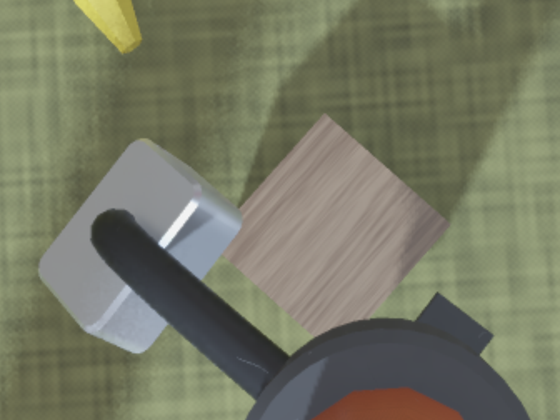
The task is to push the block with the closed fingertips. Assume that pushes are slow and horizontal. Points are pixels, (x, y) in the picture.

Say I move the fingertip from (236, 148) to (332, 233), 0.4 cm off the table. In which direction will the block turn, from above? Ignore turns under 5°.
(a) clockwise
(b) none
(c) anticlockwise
b
